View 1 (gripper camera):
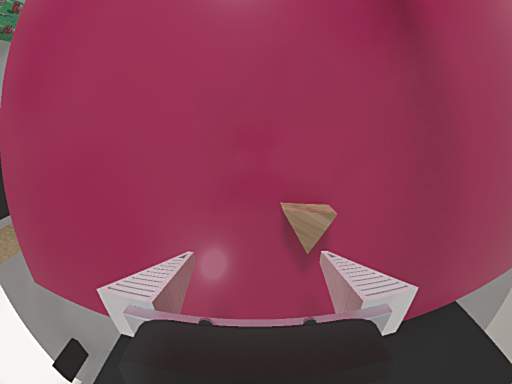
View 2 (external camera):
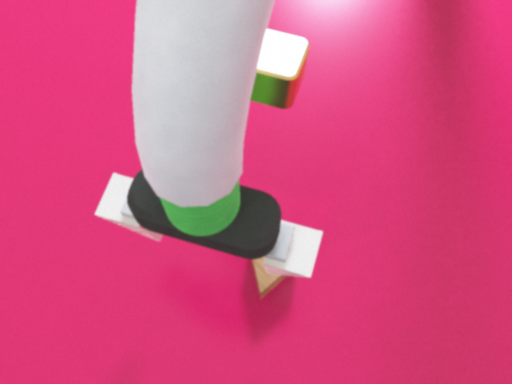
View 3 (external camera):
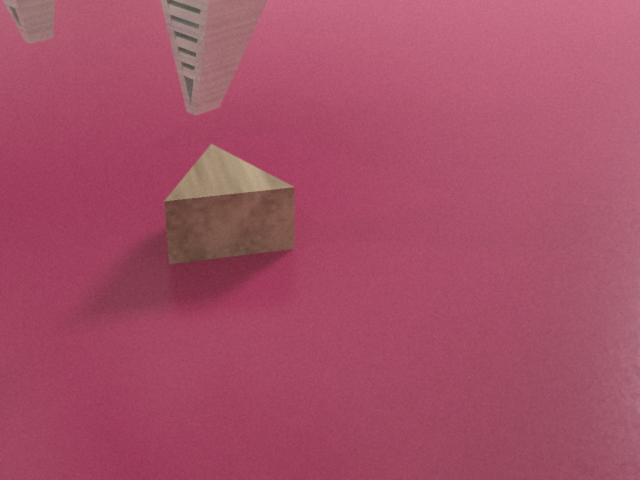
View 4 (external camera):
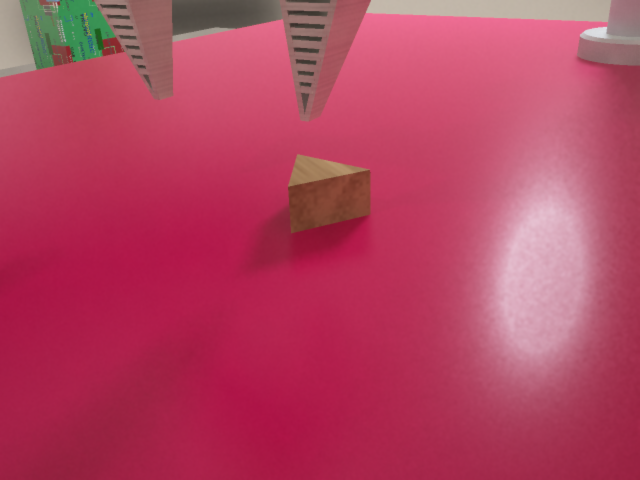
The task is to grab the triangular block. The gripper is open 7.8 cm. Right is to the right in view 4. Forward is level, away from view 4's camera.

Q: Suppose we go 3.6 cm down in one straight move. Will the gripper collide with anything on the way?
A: Yes
